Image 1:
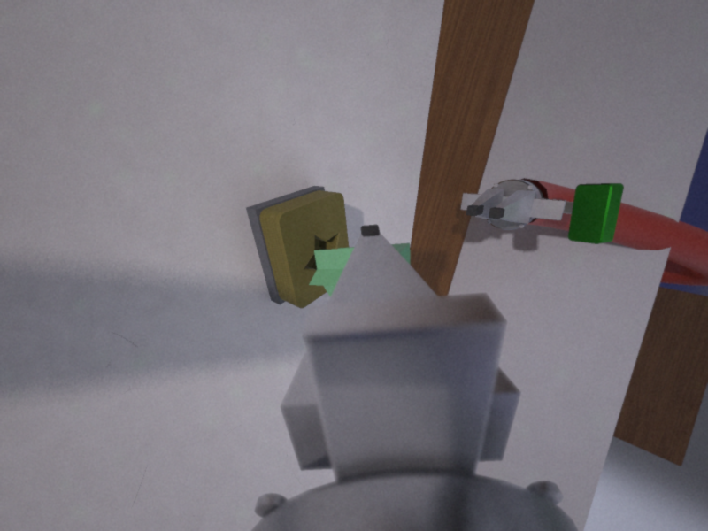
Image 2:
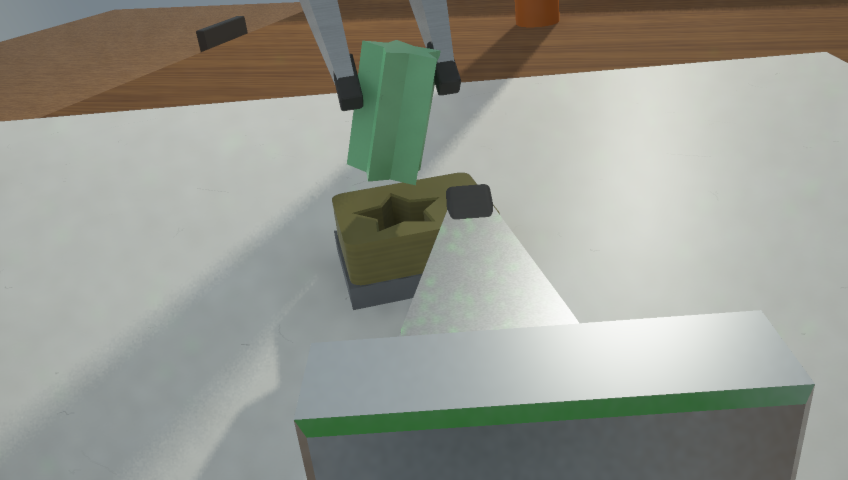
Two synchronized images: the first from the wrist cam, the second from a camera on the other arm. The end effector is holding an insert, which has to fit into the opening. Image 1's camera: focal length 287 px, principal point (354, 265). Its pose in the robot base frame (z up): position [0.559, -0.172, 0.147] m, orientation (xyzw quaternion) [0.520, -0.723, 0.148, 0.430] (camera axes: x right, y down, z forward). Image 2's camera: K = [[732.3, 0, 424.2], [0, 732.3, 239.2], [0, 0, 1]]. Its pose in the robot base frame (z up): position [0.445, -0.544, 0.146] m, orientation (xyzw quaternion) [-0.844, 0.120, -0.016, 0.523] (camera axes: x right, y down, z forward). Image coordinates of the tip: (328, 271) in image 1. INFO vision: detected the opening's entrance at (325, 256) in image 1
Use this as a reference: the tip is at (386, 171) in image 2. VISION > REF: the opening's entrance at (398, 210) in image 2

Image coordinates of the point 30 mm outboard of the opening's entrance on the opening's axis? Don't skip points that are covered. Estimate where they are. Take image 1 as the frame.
(363, 268)
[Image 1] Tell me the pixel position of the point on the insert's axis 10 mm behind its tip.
(341, 271)
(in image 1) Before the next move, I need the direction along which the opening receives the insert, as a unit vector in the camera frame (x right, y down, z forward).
[-0.78, -0.23, 0.59]
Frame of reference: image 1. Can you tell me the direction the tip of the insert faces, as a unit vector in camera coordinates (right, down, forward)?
[-0.73, 0.01, 0.68]
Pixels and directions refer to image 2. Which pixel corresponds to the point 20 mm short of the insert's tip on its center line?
(393, 123)
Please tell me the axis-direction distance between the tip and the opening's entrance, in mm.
13
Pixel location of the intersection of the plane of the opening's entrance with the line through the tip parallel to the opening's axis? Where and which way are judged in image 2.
(389, 200)
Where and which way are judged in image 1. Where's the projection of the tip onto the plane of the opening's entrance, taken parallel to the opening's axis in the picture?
(313, 266)
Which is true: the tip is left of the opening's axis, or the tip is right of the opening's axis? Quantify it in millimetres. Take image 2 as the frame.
3 mm left
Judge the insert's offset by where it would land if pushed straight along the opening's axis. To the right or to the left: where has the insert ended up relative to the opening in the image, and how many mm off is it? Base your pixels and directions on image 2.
To the left, 3 mm
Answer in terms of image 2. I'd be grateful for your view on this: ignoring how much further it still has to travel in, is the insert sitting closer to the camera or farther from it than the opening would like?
farther
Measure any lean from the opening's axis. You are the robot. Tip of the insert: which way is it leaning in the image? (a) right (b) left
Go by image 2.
b
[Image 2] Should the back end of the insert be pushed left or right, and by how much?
Left, 15°
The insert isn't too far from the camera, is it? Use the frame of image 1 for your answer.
No, it isn't.
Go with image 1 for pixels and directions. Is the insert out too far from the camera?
No
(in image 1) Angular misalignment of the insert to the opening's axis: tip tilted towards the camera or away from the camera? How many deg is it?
9° away
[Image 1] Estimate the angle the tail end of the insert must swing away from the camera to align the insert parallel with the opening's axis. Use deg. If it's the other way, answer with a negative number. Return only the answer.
9
